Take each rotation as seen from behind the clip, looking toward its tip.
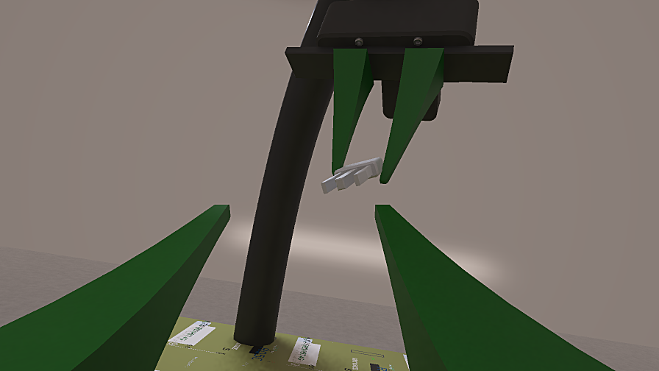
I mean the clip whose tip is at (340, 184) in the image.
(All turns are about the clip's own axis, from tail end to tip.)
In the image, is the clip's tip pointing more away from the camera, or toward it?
Toward
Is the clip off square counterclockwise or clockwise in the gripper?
Clockwise
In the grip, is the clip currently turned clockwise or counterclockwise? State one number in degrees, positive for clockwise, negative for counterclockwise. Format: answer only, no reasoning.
19.5
